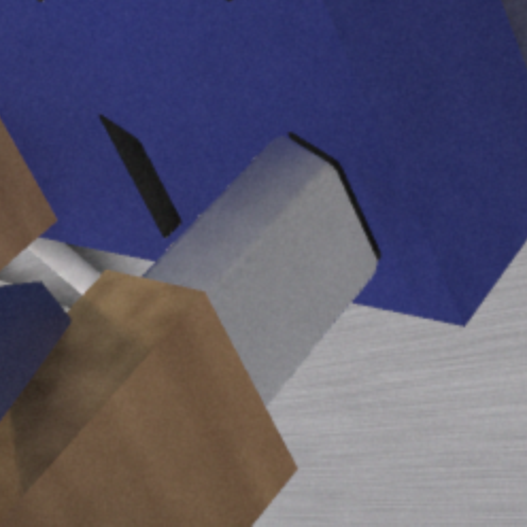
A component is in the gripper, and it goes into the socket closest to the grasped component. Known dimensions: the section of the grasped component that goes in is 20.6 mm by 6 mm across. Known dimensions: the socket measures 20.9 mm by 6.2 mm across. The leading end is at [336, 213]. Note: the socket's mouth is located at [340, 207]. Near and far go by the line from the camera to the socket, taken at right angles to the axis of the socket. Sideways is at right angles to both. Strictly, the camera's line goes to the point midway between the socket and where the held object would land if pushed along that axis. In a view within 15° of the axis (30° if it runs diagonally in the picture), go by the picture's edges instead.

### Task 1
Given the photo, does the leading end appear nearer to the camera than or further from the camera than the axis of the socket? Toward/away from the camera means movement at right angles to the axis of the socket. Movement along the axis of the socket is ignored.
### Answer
nearer
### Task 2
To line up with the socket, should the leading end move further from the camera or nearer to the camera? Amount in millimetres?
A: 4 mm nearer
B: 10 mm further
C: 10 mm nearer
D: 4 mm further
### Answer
B
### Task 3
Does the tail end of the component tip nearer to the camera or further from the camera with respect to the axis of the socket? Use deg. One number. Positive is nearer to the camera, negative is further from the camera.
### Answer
0.1
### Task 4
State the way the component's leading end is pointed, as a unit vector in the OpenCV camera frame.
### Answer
[0.59, -0.54, 0.60]
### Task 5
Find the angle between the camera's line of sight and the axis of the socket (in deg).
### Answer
57.2 degrees
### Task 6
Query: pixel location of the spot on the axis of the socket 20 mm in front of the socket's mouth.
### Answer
[234, 329]
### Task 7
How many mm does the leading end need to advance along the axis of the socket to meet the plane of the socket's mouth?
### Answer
8 mm
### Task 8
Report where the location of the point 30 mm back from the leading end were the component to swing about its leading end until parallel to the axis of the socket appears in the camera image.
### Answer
[151, 426]
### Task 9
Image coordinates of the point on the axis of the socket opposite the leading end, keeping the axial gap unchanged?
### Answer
[302, 250]
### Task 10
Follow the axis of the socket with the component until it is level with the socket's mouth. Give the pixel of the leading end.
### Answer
[375, 168]
